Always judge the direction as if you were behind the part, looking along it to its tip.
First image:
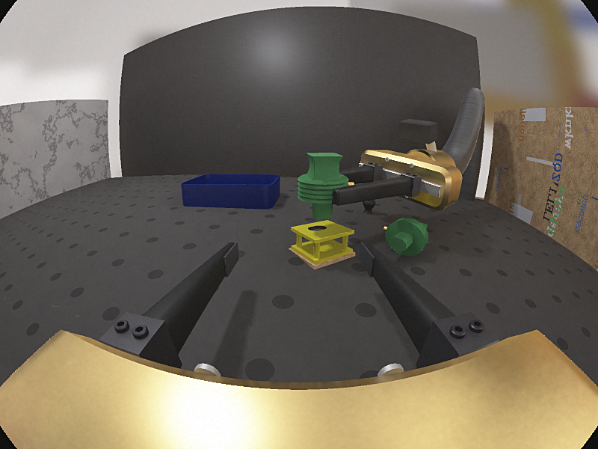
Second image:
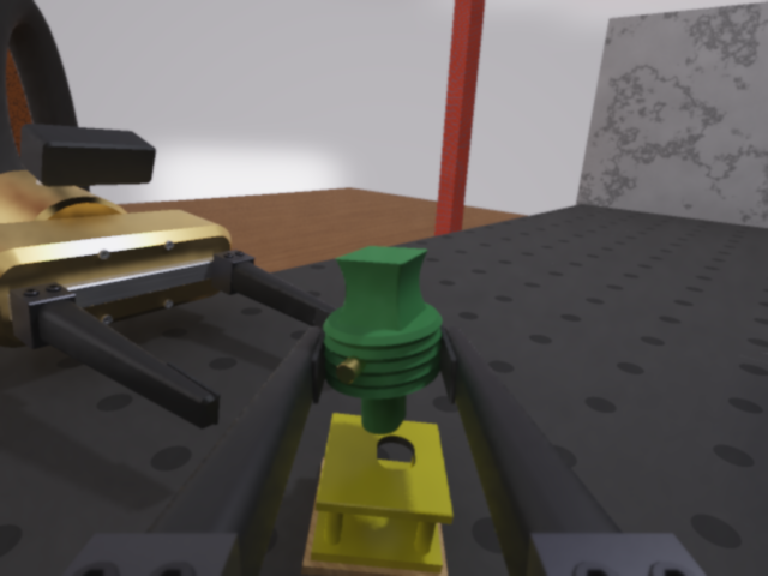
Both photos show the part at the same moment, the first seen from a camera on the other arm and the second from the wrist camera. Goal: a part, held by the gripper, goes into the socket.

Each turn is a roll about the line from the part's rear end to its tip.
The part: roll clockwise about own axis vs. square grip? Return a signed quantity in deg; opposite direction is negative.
+21
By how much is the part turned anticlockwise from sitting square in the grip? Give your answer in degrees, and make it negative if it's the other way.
-21
